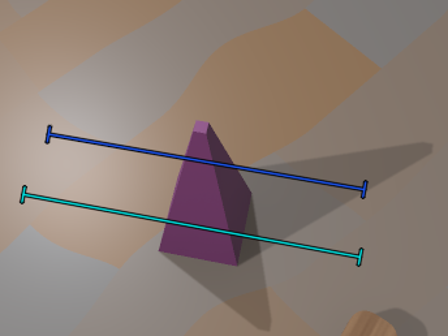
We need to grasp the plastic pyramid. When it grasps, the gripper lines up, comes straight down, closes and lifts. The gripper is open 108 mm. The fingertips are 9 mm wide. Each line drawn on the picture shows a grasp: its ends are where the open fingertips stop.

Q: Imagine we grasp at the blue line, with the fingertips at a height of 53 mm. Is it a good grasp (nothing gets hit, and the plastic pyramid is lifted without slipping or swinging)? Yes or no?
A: Yes
